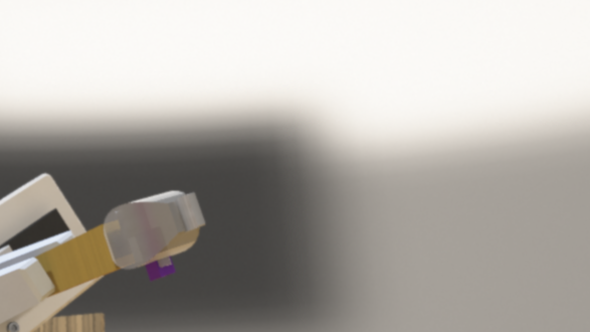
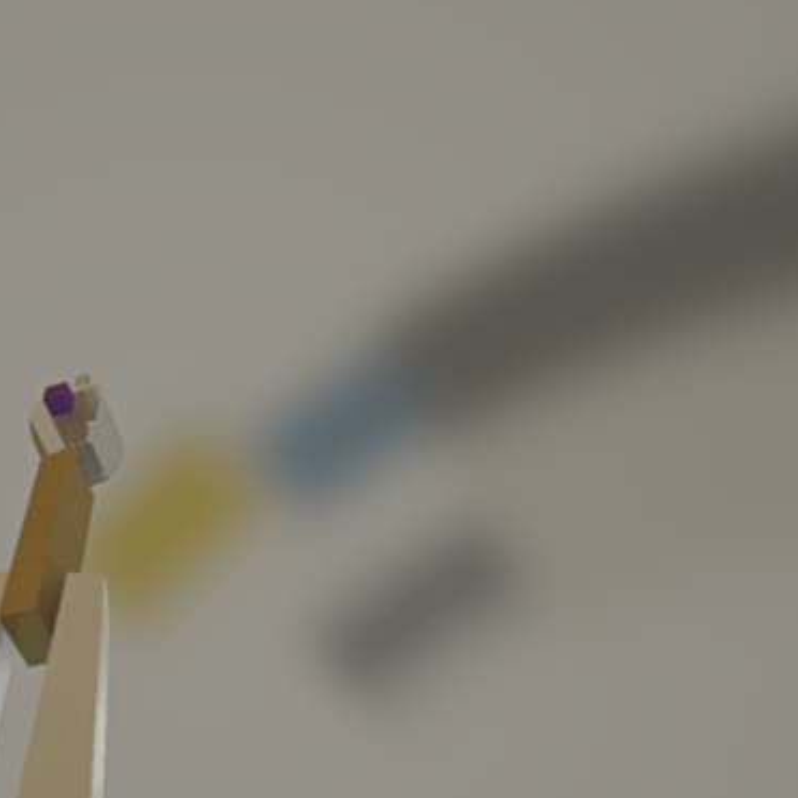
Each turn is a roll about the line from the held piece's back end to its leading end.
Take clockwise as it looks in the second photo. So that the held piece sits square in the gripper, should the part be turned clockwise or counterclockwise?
clockwise
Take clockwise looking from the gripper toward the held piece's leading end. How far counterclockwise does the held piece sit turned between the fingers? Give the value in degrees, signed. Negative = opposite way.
17
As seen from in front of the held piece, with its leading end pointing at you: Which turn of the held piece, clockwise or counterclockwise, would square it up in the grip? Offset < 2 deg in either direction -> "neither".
counterclockwise
